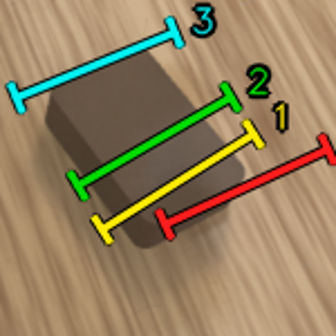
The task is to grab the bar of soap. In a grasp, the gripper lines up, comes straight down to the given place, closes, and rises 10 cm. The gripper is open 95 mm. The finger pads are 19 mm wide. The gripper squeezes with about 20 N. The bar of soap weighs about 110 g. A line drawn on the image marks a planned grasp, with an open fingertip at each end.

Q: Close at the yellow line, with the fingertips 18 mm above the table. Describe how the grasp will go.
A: It's held firmly, and lifts cleanly.
